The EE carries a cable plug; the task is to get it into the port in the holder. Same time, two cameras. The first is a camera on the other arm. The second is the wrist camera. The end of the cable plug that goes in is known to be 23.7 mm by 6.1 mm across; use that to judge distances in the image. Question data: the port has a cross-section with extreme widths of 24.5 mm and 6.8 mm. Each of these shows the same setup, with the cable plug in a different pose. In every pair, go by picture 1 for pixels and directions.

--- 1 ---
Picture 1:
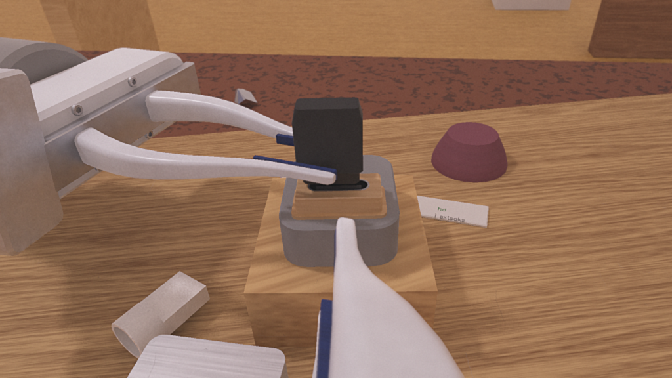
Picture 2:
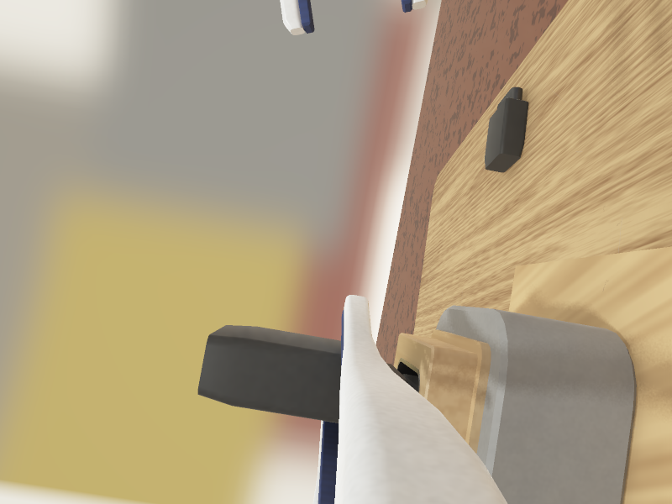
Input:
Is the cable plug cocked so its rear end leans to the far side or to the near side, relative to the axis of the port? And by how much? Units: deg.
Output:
0 degrees
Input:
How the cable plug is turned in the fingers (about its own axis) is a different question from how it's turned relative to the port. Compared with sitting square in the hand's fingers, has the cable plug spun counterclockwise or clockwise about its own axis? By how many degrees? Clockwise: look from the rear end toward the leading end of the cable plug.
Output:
counterclockwise, 19 degrees
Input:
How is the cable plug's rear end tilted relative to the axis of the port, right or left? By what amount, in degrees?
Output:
0 degrees
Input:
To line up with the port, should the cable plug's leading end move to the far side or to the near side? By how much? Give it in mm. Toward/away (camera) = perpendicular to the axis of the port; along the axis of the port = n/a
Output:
near side, 1 mm
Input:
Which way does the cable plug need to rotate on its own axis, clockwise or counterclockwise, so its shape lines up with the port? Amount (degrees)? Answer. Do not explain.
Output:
counterclockwise, 1 degree
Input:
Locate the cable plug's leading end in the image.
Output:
[331, 180]
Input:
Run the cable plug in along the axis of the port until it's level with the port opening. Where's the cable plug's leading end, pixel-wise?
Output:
[331, 184]
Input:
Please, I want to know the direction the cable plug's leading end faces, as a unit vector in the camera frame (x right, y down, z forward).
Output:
[0.04, 0.82, 0.57]

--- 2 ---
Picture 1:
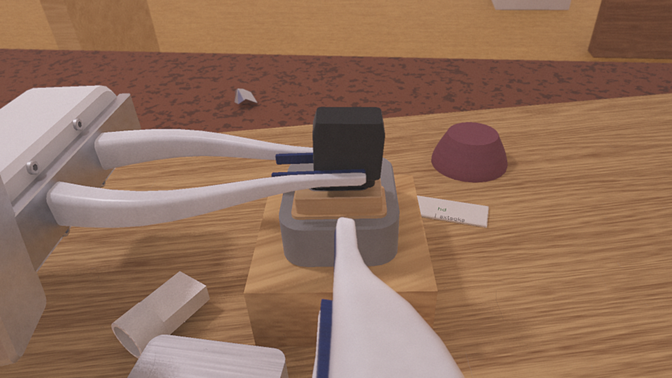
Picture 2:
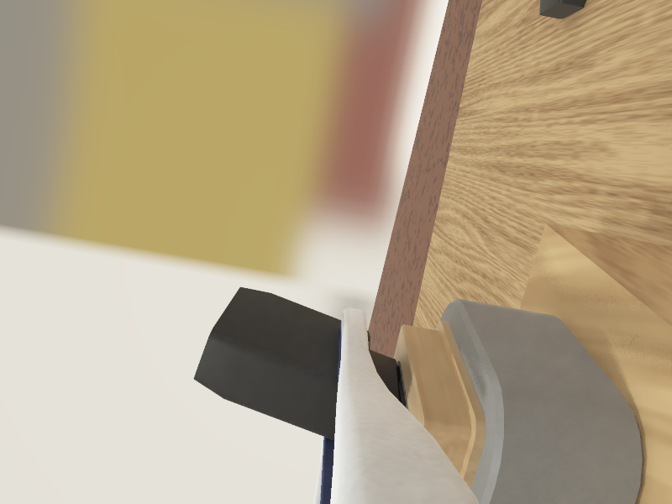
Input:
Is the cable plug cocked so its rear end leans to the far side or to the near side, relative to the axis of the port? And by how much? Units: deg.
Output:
near side, 11 degrees
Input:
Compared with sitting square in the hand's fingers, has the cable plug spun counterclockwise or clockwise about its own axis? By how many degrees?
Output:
0 degrees
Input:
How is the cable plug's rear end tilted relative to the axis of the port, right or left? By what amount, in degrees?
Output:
right, 3 degrees
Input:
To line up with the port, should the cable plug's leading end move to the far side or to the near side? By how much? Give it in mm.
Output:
0 mm
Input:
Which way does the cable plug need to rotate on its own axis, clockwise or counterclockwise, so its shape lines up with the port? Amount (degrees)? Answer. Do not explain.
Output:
clockwise, 1 degree
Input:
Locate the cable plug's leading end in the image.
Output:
[346, 182]
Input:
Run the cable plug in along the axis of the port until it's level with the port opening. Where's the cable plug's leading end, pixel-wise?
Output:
[346, 185]
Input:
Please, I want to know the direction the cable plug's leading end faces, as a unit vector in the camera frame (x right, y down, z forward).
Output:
[-0.01, 0.70, 0.72]

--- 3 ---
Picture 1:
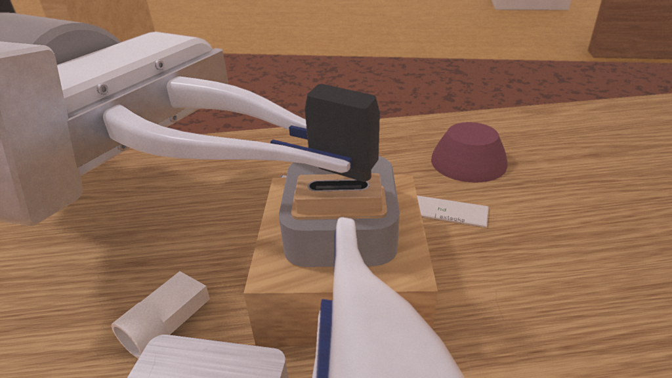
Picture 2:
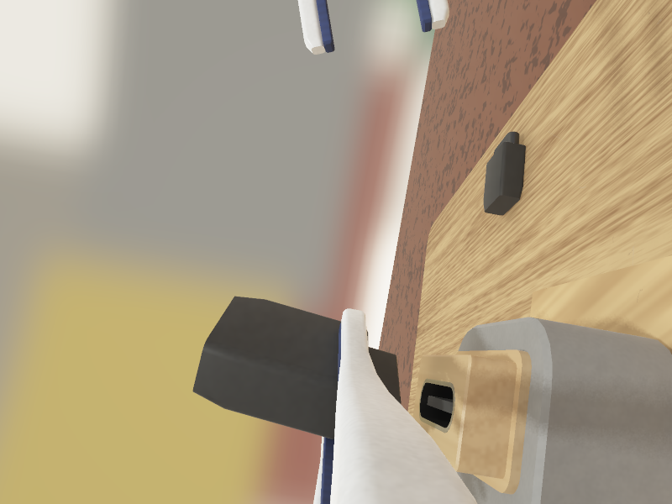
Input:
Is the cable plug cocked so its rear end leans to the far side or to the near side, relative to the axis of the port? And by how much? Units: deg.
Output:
near side, 6 degrees
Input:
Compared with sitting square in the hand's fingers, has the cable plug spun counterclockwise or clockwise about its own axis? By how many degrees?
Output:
0 degrees
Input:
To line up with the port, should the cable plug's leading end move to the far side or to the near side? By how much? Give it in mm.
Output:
far side, 1 mm
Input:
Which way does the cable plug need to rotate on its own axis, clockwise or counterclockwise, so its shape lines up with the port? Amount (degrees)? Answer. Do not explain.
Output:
counterclockwise, 27 degrees
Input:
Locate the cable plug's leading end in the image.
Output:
[344, 171]
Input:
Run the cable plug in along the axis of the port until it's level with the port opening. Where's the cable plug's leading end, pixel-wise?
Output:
[344, 186]
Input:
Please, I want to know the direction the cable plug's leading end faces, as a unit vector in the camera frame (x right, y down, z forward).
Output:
[0.04, 0.75, 0.66]

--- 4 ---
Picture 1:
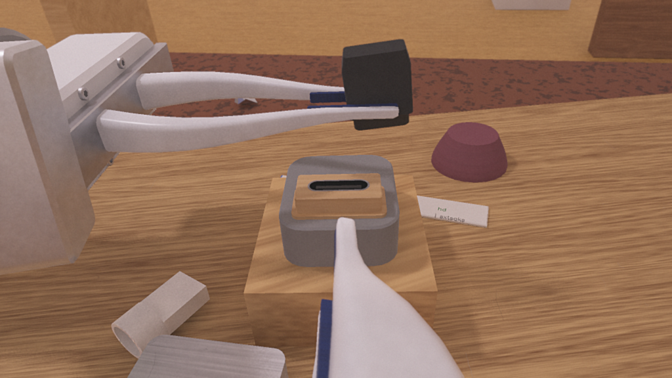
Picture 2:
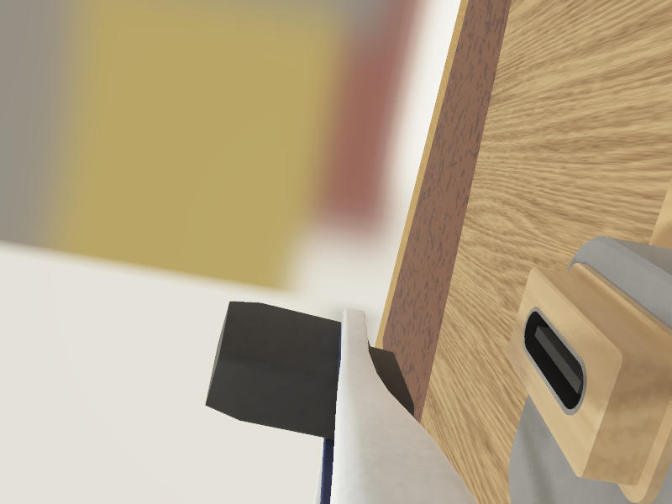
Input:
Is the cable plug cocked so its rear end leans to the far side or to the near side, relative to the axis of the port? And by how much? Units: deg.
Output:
near side, 7 degrees
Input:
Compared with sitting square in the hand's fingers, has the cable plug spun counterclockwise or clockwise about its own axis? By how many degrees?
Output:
0 degrees
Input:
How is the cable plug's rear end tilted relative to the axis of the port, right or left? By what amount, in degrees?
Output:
left, 6 degrees
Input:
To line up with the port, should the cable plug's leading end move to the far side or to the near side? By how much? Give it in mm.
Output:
near side, 20 mm
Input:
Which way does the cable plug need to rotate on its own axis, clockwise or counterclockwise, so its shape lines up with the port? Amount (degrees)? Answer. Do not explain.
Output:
0 degrees
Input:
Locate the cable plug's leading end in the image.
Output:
[381, 124]
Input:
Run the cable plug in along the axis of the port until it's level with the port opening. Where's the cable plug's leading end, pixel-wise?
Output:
[380, 159]
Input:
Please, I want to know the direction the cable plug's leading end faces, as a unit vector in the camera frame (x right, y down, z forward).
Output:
[0.15, 0.74, 0.65]

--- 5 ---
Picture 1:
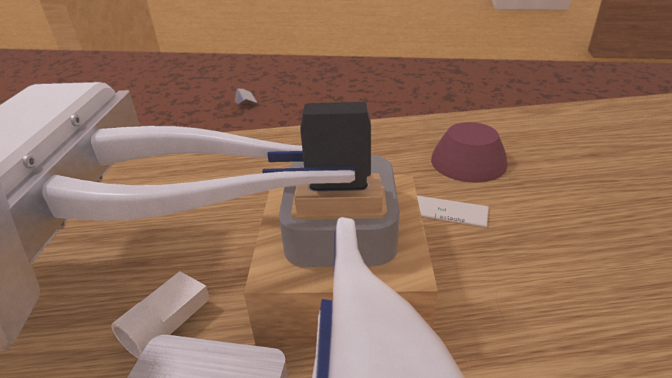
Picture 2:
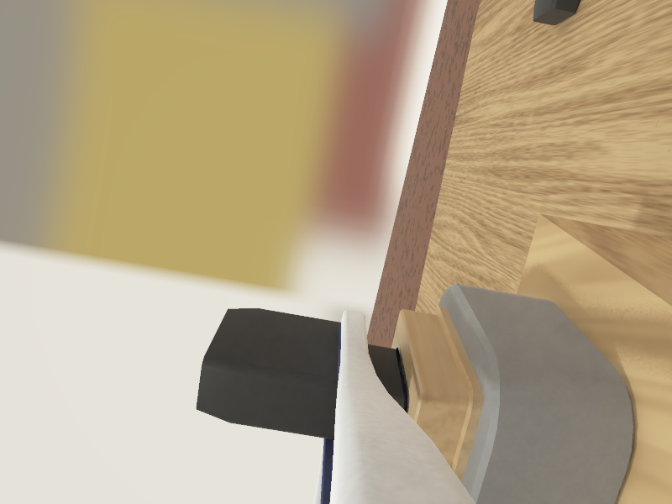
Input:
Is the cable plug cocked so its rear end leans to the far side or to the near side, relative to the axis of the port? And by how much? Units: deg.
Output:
0 degrees
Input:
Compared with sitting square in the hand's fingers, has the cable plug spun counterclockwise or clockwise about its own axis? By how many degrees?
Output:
0 degrees
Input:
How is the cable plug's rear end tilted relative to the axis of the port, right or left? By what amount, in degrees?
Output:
0 degrees
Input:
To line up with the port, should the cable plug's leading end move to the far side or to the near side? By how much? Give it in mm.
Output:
0 mm
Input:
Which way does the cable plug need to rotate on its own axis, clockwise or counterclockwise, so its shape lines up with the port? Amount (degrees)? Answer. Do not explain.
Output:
0 degrees
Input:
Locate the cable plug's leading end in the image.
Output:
[338, 184]
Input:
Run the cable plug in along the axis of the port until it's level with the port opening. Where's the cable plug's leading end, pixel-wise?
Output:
[338, 185]
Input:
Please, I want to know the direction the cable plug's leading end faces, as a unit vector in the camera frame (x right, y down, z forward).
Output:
[0.04, 0.82, 0.57]
